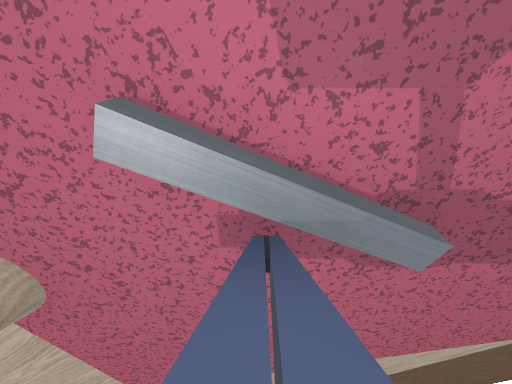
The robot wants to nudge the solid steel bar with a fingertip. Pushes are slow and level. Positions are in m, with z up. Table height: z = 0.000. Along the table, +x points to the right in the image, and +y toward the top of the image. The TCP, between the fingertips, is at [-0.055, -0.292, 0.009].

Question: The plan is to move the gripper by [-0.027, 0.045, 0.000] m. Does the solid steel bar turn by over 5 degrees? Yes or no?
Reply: Yes
